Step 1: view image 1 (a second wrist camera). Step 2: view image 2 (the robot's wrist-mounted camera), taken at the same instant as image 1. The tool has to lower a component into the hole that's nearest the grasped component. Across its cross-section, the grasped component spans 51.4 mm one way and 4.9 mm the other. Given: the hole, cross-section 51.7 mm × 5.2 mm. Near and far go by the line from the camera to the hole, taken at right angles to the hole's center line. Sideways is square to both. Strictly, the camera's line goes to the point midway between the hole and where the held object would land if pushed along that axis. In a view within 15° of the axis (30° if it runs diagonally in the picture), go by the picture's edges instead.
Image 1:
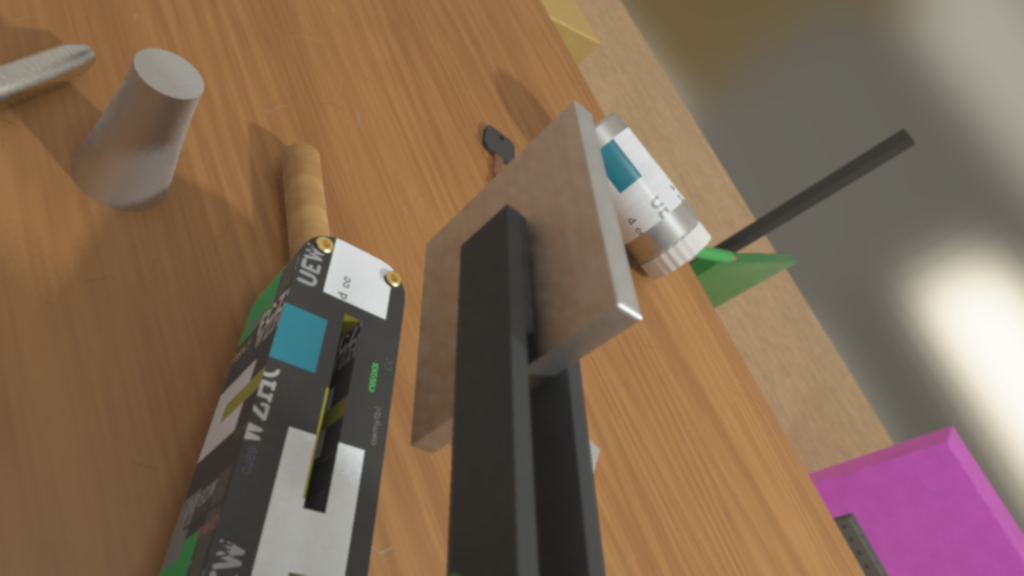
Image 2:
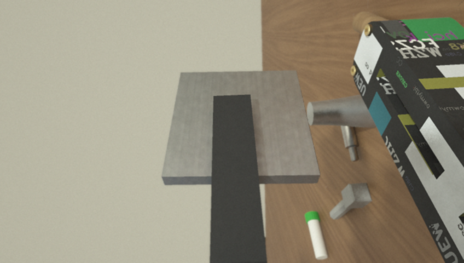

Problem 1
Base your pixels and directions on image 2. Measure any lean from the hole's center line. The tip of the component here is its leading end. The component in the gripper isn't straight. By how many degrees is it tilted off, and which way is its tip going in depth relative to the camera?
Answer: 2°, tip toward the camera

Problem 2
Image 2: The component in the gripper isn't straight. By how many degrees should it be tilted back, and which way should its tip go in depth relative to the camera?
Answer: 2°, tip away from the camera

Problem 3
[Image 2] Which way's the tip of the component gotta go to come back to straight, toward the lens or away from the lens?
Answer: Away

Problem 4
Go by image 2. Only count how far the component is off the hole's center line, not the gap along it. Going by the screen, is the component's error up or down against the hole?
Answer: The error is up on the screen.

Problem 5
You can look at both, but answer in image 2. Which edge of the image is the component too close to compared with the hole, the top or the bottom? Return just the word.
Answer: top

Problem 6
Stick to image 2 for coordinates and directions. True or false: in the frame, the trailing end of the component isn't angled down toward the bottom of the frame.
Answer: True

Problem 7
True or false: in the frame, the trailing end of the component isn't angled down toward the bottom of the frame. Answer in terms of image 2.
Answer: True

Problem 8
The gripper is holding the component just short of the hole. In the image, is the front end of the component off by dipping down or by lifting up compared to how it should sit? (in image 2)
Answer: down

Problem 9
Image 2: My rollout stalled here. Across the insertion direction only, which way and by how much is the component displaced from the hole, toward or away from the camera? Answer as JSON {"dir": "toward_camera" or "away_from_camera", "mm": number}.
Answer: {"dir": "toward_camera", "mm": 0.7}
